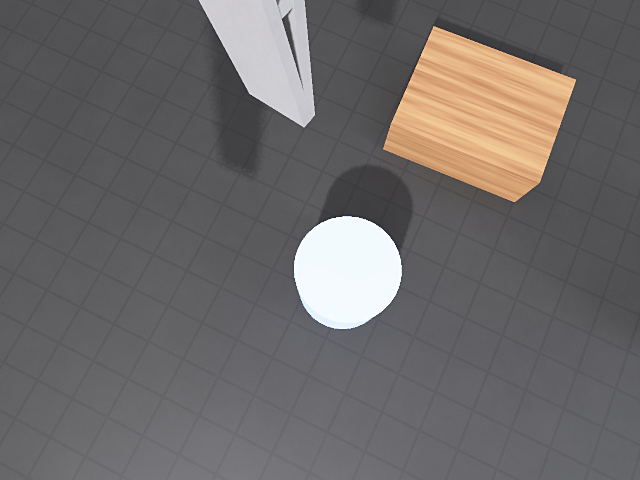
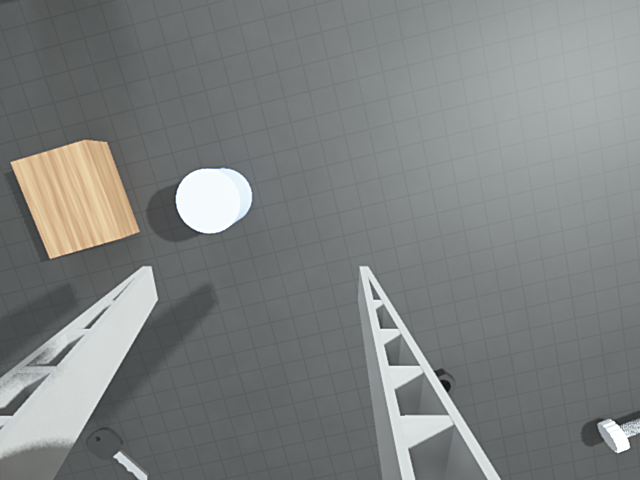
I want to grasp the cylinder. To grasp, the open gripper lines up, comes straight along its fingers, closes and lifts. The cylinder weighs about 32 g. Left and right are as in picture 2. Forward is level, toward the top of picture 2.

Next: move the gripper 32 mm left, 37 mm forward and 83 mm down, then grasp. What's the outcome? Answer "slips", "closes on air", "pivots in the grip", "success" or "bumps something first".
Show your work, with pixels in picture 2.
Open fingertips: [151, 180] and [290, 180]
Their height above the table: 25 mm
Way in: clear.
The fingers overlap it by 16 mm from their tips.
Width at the pads: 34 mm
Once gripped, the pads press on it head-on.
Weight: about 32 g
Center of mass: [217, 198]
The pads can hold that.
Answer: success
